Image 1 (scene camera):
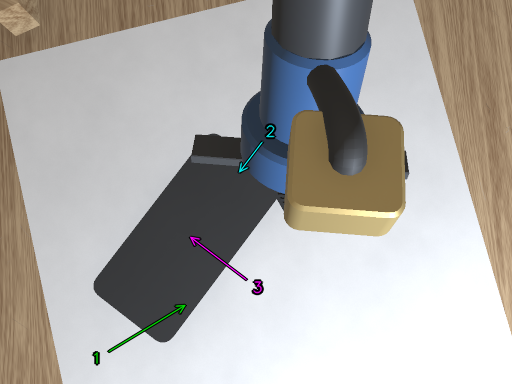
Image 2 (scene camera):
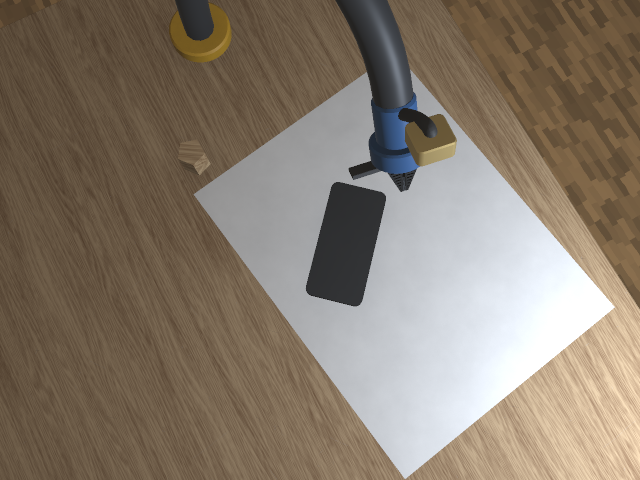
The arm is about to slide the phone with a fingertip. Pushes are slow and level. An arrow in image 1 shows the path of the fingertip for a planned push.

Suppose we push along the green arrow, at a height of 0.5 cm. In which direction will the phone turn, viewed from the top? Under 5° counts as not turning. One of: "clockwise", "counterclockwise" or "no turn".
counterclockwise
